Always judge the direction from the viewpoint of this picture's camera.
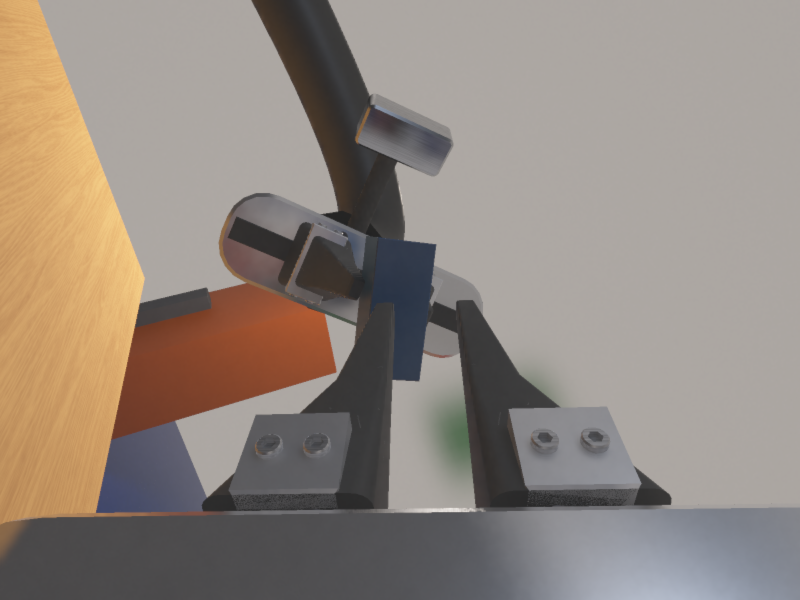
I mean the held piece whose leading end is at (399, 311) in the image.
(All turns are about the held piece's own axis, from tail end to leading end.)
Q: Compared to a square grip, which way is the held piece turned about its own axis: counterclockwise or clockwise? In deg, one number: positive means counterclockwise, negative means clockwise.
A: +17.3
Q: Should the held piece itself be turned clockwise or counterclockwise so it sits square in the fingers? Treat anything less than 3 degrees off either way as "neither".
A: clockwise
